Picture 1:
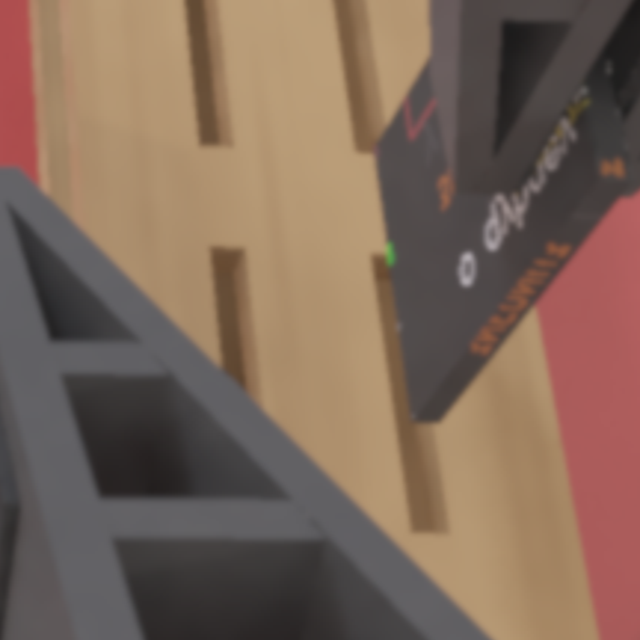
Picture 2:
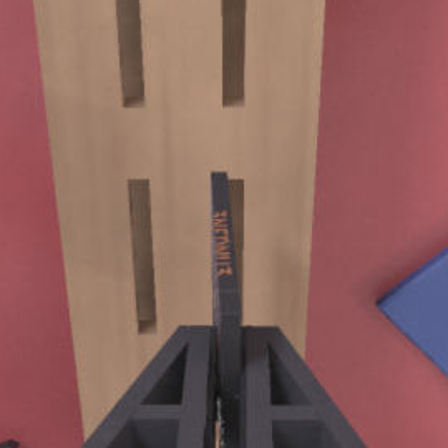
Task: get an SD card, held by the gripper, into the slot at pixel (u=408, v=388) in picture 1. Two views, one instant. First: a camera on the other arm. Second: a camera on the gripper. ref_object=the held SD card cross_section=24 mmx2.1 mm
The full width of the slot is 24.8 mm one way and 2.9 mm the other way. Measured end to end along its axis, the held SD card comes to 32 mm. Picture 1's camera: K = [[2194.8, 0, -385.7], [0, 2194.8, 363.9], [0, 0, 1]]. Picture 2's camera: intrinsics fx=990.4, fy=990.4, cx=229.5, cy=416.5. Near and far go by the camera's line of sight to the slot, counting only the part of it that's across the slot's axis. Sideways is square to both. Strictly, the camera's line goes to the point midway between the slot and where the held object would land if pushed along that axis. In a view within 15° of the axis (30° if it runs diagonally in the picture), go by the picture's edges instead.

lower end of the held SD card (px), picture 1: [404, 283]
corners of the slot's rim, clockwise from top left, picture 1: [369, 253], [406, 255], [450, 534], [411, 532]
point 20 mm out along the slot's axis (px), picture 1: [500, 244]
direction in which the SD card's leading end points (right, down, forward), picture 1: [-0.04, 0.48, 0.87]
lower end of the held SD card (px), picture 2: [219, 254]
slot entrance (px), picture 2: [233, 260]
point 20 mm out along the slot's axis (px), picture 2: [235, 339]
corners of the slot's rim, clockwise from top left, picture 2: [222, 179], [244, 179], [242, 333], [223, 333]
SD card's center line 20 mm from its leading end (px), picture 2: [225, 341]
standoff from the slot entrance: 7.1 mm
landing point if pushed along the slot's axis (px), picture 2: [219, 229]
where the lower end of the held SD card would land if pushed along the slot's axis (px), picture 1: [375, 332]

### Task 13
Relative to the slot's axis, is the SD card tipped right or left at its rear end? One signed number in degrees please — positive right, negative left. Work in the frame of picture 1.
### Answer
2

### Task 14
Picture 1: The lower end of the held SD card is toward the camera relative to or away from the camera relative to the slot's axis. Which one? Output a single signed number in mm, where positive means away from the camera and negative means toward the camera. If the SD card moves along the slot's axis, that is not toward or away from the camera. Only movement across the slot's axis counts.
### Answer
3.1

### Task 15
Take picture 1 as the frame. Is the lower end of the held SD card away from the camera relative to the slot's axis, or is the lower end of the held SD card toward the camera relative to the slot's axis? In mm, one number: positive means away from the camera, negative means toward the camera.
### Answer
3.1

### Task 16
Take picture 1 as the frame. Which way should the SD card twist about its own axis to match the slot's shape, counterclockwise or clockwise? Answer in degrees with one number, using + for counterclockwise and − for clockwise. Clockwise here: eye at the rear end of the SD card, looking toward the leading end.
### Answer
0

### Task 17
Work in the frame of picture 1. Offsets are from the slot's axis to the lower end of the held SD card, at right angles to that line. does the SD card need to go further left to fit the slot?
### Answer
no

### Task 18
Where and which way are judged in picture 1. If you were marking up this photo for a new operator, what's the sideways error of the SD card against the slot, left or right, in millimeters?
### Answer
Left, 4.3 mm
